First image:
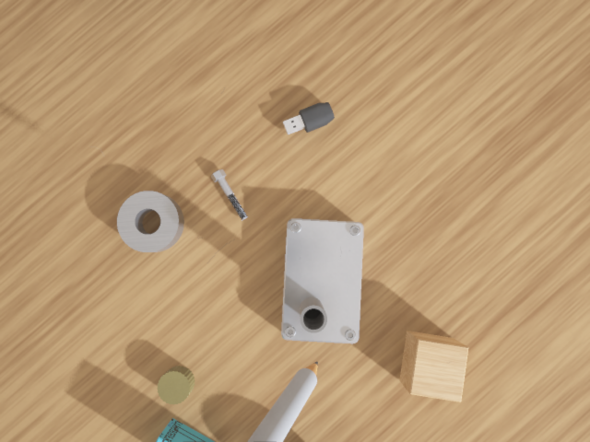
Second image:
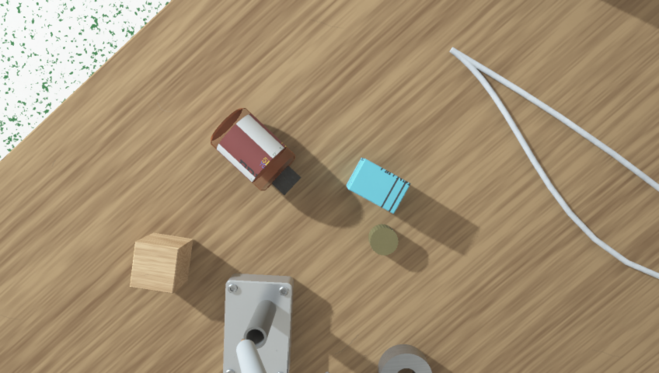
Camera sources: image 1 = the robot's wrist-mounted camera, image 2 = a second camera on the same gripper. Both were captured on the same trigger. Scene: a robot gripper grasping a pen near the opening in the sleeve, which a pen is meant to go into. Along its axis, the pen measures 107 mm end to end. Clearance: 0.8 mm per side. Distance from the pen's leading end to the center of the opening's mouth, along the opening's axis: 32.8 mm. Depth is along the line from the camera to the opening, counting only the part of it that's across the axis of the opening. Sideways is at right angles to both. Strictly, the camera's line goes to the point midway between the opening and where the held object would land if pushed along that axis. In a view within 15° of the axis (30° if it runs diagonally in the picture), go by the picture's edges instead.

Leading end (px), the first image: [316, 362]
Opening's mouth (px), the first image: [313, 319]
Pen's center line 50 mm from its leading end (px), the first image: [281, 417]
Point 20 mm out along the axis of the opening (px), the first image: [315, 325]
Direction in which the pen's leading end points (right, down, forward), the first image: [0.29, -0.11, 0.95]
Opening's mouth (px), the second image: [255, 337]
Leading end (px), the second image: [242, 339]
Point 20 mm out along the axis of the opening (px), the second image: [248, 353]
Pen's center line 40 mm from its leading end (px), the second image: [250, 364]
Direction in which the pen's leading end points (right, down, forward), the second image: [-0.28, 0.08, 0.96]
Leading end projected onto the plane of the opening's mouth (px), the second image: [254, 314]
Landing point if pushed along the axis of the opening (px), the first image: [314, 347]

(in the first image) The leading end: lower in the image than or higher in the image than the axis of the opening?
Lower

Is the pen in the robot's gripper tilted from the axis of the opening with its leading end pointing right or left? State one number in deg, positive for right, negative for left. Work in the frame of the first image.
17

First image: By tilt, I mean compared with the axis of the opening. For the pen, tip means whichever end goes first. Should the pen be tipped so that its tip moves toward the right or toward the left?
Its tip should move toward the left.

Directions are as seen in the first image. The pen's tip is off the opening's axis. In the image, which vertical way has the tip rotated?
Up
